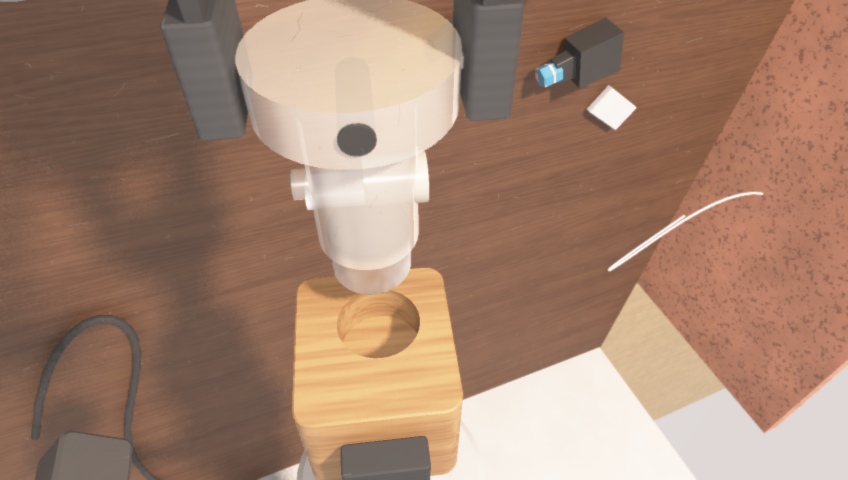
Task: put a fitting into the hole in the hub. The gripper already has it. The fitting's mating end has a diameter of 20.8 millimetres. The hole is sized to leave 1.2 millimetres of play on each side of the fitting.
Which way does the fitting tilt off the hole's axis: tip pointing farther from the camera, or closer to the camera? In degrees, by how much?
0°
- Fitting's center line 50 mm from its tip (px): (356, 111)
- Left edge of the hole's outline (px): (336, 326)
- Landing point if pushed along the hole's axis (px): (375, 299)
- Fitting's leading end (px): (372, 265)
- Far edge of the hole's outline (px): (375, 289)
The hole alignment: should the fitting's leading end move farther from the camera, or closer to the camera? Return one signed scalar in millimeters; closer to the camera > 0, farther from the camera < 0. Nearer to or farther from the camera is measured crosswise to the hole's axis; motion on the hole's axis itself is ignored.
7.9
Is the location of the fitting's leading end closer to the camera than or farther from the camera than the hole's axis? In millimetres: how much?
Farther, 7.9 mm
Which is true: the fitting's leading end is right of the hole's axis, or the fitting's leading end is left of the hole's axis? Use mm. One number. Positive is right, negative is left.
-0.1
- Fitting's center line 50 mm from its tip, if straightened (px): (356, 111)
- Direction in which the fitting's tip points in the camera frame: [0.00, 0.68, 0.74]
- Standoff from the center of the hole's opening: 15.3 mm
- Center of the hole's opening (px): (378, 322)
